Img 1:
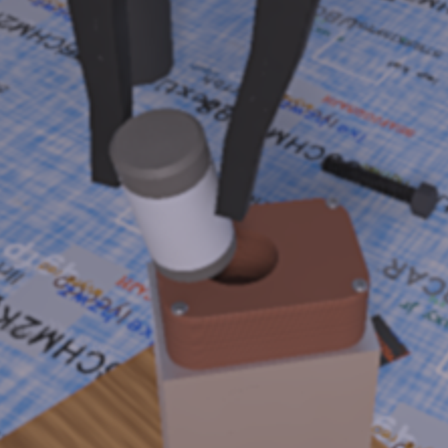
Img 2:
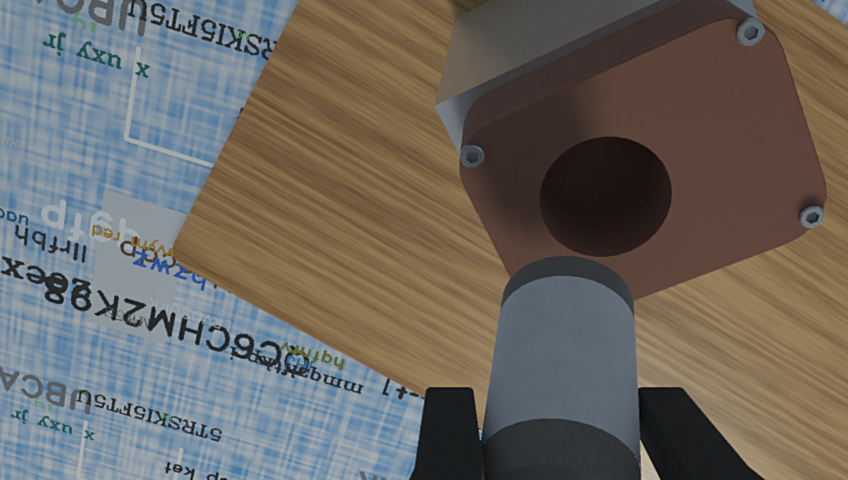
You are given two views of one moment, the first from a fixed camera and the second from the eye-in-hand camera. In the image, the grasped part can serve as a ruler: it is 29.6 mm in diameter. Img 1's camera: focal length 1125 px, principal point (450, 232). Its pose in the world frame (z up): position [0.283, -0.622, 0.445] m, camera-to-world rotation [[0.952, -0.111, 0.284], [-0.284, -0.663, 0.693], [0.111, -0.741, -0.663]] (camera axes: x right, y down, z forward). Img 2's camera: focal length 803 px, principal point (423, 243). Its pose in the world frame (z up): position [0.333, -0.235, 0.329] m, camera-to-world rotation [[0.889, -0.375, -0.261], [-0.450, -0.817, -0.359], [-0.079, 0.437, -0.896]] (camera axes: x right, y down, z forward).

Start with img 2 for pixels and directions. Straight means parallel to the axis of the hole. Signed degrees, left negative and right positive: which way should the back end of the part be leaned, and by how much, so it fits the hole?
+9°
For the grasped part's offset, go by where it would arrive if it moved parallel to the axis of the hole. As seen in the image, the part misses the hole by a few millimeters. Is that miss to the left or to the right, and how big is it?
To the left, 13.7 mm
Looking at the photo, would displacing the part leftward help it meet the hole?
No
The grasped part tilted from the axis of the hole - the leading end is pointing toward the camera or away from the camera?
toward
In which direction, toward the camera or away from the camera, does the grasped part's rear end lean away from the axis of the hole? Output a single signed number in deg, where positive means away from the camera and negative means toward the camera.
+10
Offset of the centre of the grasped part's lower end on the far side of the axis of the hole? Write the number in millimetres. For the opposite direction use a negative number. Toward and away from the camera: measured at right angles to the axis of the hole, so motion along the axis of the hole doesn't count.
+15.2
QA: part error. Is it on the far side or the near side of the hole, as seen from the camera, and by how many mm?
Far side, 15.2 mm
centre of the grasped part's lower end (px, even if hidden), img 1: (195, 250)
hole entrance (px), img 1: (236, 256)
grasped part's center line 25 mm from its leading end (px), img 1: (179, 206)
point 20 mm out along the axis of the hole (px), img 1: (236, 216)
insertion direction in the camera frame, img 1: [-0.11, 0.74, 0.66]
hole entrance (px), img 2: (605, 198)
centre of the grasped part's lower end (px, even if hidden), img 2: (567, 300)
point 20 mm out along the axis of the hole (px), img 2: (616, 234)
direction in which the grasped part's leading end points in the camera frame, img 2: [0.17, -0.61, 0.77]
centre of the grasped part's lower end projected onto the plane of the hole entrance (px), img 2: (561, 266)
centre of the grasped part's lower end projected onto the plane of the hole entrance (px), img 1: (197, 285)
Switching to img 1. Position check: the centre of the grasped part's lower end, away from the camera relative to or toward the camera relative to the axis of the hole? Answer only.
toward
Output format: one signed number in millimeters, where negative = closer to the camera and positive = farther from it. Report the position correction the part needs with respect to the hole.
14.2
